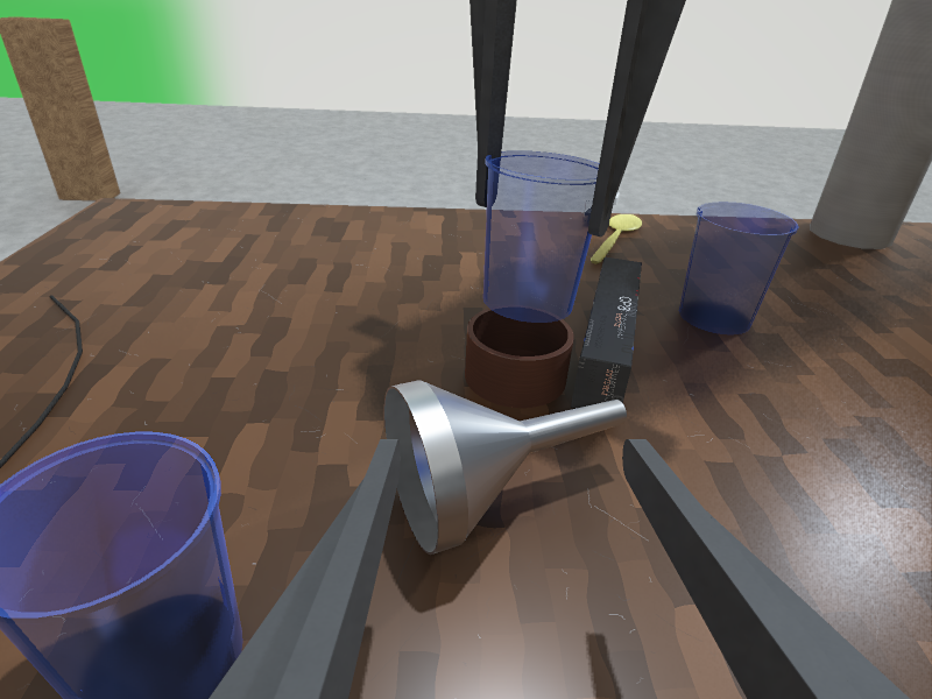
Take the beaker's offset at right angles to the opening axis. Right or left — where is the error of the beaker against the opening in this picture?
Right

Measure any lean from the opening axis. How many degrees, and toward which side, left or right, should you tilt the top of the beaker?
1.9 degrees, left

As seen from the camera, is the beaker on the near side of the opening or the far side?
far

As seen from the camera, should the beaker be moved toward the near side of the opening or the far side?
near

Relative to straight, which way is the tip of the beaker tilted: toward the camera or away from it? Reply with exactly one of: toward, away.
toward

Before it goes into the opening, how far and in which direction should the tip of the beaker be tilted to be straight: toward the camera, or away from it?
3.4° away from the camera

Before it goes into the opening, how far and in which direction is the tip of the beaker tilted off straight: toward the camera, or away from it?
3.4° toward the camera
